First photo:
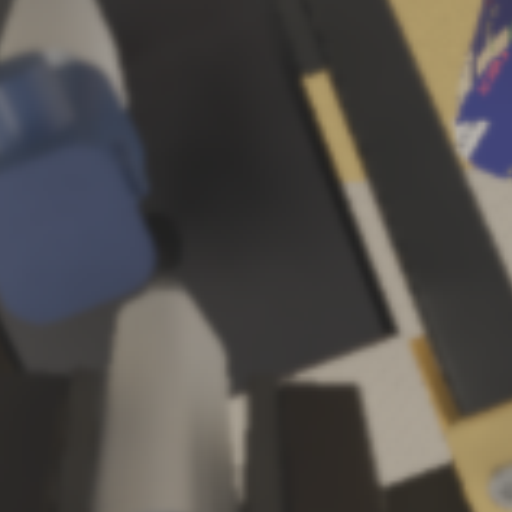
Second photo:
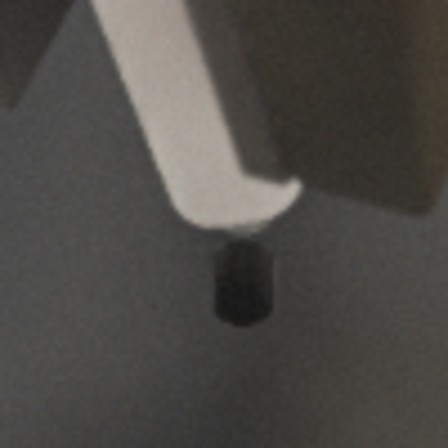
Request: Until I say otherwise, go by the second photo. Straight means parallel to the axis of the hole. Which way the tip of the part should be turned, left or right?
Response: It should be turned to the left.
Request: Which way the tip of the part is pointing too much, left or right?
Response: It points too much to the right.
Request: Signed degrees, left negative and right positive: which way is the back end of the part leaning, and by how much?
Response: -7°
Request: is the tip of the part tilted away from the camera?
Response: yes
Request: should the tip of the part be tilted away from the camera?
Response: no
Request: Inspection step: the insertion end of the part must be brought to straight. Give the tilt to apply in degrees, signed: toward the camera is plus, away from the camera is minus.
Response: 8°
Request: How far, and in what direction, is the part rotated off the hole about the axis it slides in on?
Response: 7 degrees counterclockwise
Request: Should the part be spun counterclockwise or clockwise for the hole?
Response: Clockwise
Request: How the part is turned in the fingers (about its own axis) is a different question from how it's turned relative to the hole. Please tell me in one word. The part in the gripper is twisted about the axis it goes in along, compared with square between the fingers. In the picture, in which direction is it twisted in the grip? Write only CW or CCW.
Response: CCW
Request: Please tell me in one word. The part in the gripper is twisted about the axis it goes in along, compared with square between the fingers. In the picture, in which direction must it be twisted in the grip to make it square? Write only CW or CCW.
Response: CW
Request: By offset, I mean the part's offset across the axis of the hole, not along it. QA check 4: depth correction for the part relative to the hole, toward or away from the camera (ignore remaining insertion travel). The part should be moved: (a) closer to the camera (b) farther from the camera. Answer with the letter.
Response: b
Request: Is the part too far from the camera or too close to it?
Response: Too close to the camera, by 1 mm.
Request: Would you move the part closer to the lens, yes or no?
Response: No
